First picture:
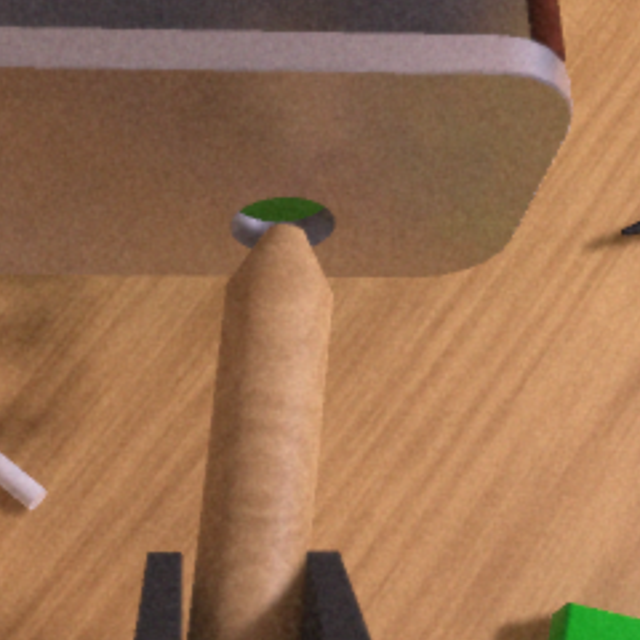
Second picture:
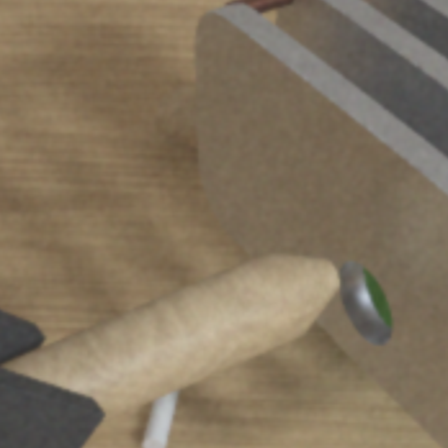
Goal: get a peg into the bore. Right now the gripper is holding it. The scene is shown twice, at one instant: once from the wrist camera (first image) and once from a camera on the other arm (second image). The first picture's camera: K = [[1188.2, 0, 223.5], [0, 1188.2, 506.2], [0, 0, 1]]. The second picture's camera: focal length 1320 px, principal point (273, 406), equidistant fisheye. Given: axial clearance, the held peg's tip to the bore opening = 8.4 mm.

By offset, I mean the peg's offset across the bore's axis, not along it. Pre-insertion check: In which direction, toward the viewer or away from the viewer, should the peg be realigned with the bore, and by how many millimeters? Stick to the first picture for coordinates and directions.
Away from the viewer, 11.8 mm
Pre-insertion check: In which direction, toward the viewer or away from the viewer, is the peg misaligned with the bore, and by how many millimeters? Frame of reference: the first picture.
Toward the viewer, 11.8 mm
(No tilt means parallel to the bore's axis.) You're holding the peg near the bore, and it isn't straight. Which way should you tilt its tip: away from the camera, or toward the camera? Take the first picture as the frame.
away
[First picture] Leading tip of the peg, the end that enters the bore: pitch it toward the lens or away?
Away
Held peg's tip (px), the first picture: (285, 232)
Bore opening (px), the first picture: (282, 226)
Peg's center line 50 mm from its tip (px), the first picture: (256, 513)
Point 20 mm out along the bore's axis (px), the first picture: (286, 323)
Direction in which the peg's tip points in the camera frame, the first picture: [0.10, -0.97, 0.20]
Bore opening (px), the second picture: (365, 303)
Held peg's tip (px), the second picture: (332, 273)
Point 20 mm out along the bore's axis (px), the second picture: (287, 339)
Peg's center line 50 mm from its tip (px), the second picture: (108, 369)
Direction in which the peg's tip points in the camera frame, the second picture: [0.89, -0.40, 0.22]
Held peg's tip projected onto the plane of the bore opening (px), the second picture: (365, 259)
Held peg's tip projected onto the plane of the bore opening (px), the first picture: (283, 190)
